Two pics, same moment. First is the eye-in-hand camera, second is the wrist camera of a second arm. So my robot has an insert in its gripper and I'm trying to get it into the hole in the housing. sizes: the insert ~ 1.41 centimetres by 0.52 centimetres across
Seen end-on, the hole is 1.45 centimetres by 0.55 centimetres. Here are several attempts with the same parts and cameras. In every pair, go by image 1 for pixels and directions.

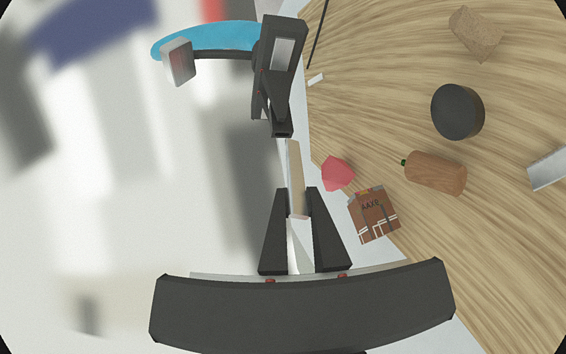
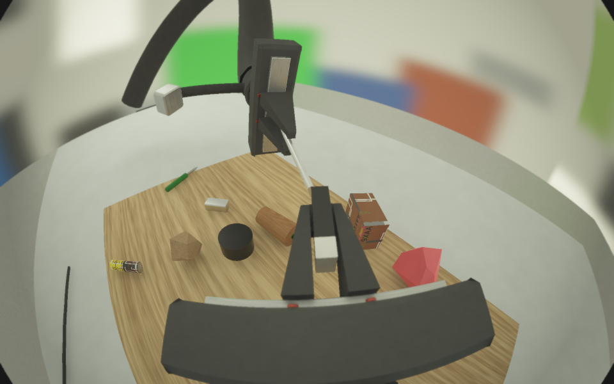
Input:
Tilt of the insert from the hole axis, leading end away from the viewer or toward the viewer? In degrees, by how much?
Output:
Away, 18.9°

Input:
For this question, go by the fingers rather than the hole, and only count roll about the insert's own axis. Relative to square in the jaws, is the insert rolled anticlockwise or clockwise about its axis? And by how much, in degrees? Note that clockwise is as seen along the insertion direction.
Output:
Clockwise, 22.4°

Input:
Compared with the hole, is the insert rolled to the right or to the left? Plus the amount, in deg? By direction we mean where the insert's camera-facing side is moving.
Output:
Right, 10.4°

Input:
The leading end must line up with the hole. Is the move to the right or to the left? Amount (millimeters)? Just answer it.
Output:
Left, 8.2 mm
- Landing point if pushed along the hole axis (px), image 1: (290, 131)

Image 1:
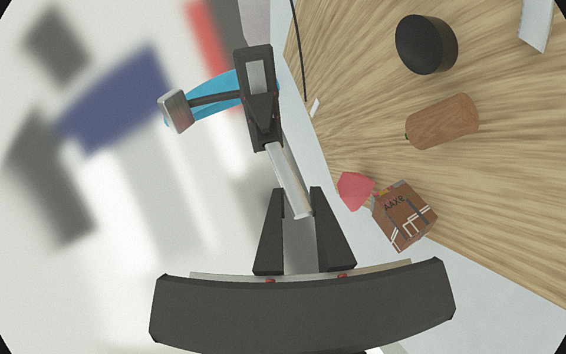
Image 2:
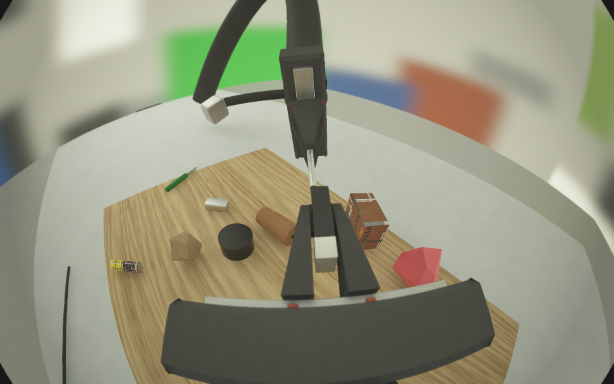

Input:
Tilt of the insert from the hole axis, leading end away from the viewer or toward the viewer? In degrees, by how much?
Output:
Away, 0.2°

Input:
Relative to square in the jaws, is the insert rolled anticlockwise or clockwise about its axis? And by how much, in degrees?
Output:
Anticlockwise, 0.2°

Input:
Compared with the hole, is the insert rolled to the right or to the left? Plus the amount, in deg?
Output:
Right, 2.9°

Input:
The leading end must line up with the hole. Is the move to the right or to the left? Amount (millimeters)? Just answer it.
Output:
Left, 2.4 mm
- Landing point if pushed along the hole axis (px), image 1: (271, 141)

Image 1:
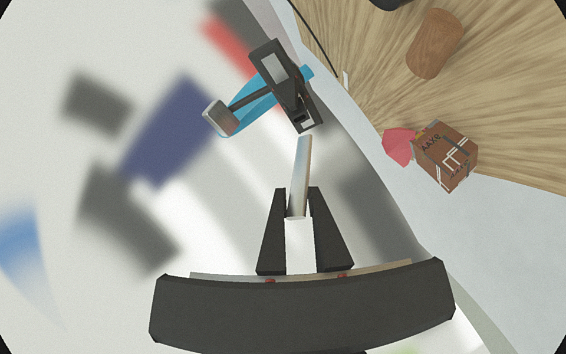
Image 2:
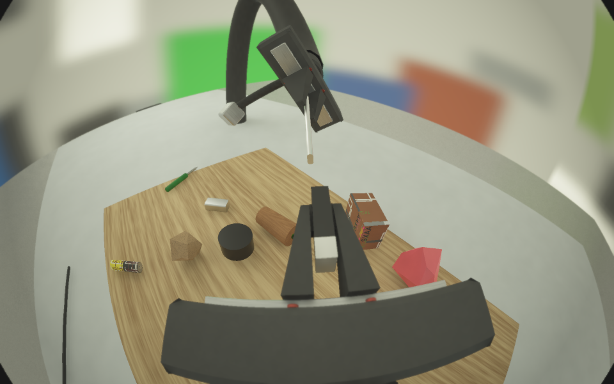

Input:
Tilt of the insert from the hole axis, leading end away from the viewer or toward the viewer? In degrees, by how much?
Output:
Toward, 2.9°

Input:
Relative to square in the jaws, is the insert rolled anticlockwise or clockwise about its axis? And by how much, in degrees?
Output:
Anticlockwise, 25.6°

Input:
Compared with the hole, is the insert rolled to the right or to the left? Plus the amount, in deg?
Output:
Right, 1.8°

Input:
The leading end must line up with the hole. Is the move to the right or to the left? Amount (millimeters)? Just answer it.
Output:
Right, 0.7 mm
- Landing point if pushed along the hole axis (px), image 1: (298, 115)

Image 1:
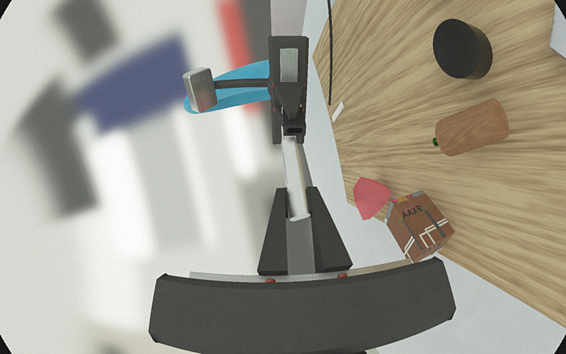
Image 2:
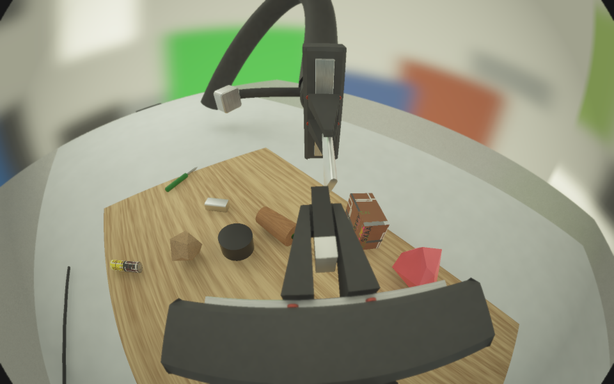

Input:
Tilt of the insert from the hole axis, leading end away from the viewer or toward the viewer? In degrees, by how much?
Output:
Toward, 4.0°

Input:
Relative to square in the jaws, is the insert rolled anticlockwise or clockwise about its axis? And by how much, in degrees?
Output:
Anticlockwise, 23.0°

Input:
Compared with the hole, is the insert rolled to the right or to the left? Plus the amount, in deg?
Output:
Left, 24.4°

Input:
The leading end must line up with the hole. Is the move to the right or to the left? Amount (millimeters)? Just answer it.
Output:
Right, 6.8 mm
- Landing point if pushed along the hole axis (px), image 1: (288, 138)
